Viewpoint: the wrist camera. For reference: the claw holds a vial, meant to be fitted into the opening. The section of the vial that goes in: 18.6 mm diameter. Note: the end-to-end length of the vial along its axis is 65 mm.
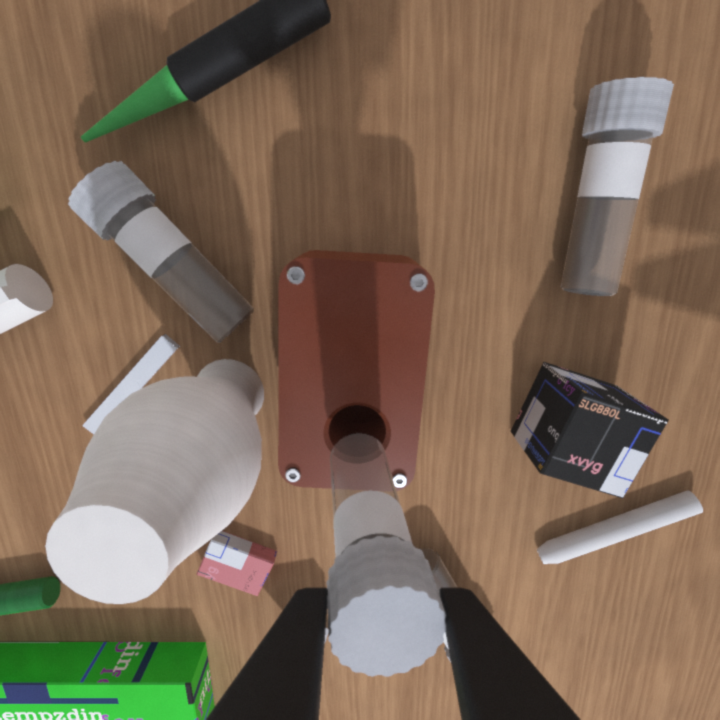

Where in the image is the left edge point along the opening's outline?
(328, 433)

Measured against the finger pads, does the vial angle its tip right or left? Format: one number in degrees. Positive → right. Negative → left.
-5.6

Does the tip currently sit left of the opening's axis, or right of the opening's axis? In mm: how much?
0.2 mm right

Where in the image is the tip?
(357, 457)

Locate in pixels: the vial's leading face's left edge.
(332, 458)

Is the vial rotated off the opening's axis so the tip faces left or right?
Left

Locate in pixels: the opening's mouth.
(357, 433)

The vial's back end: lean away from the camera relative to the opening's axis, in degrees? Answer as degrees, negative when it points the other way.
0.8

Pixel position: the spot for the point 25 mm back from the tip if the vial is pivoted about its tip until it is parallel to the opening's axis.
(357, 503)

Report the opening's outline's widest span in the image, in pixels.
58

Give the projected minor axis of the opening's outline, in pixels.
52

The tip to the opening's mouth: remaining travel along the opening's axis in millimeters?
9.6 mm

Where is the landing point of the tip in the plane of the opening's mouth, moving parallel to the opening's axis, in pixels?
(357, 443)

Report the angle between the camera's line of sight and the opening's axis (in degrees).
27.2

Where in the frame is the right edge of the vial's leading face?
(382, 456)

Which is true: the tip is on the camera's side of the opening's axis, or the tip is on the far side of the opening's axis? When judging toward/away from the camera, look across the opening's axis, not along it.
Far side

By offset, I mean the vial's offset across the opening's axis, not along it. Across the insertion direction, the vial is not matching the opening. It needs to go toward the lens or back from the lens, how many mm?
Toward the lens, 3.7 mm.
